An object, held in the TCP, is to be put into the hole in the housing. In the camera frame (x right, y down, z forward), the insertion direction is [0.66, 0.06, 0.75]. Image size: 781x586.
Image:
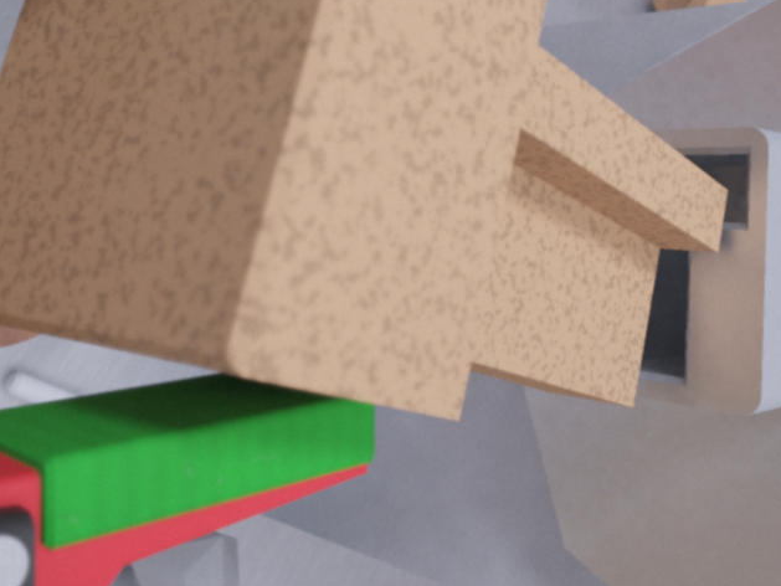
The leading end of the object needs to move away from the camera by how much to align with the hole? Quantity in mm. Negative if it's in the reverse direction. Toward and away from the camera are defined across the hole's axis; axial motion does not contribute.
-2.3

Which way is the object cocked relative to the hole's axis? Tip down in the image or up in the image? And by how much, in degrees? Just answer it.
Down, 14°

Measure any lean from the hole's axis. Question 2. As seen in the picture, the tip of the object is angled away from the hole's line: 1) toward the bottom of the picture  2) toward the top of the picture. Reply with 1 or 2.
1

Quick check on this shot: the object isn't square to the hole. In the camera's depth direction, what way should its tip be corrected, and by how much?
Toward the camera, 7°

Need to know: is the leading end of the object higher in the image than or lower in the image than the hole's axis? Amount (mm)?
Lower, 4.1 mm

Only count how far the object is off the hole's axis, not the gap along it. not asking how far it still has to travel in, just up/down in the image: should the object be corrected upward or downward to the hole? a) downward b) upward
b
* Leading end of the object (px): [610, 290]
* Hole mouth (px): [643, 262]
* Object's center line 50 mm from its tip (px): [400, 193]
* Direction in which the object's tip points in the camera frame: [0.55, 0.31, 0.77]
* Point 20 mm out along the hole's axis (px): [563, 264]
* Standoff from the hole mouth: 5.9 mm
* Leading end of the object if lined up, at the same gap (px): [621, 263]
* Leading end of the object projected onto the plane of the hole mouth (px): [632, 289]
